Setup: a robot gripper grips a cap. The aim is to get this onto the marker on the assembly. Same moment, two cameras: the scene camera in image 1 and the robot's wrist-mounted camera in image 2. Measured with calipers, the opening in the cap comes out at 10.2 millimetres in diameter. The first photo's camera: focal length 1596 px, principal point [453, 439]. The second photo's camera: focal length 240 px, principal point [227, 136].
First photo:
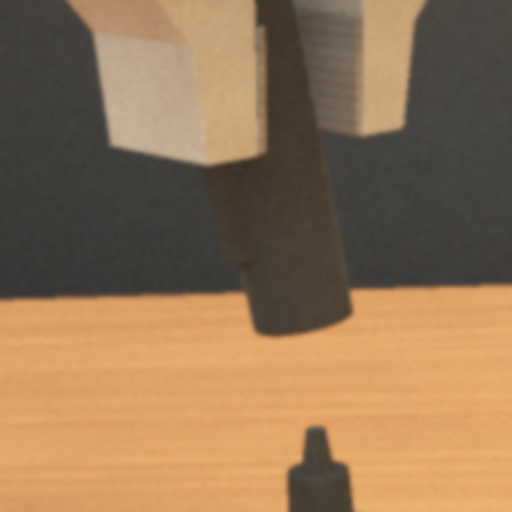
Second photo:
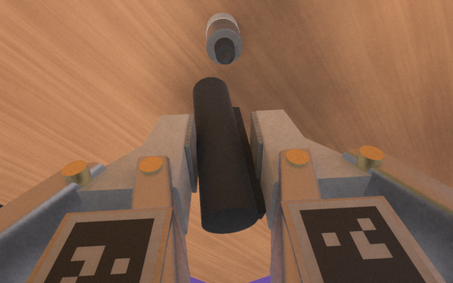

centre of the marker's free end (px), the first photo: [315, 428]
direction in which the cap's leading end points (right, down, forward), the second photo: [-0.14, -0.72, 0.68]
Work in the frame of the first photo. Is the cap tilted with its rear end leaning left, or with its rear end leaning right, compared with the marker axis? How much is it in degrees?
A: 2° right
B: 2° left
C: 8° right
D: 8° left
D
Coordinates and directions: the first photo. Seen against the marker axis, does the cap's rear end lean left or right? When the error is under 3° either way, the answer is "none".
left
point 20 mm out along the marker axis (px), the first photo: [305, 279]
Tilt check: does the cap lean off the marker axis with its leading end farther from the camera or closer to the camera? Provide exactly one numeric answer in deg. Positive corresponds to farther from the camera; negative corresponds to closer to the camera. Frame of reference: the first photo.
-1
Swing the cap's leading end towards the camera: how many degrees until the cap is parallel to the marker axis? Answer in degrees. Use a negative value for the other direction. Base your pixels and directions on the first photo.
-1
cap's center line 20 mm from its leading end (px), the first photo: [273, 175]
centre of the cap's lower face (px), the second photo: [210, 92]
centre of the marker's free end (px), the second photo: [226, 60]
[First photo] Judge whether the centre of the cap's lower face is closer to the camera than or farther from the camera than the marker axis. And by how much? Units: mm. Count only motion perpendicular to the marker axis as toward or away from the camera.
farther, 10.0 mm
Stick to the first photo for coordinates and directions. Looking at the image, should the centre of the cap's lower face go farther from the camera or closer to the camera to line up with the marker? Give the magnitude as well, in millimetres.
closer, 10.0 mm
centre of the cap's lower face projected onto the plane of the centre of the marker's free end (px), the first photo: [309, 406]
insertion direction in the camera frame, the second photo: [-0.06, -0.65, 0.76]
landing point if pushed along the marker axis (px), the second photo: [210, 78]
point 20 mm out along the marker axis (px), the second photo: [229, 84]
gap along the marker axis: 11.8 mm
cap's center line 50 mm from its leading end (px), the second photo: [229, 212]
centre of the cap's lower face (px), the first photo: [304, 322]
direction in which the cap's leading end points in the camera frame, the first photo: [0.17, 0.93, 0.32]
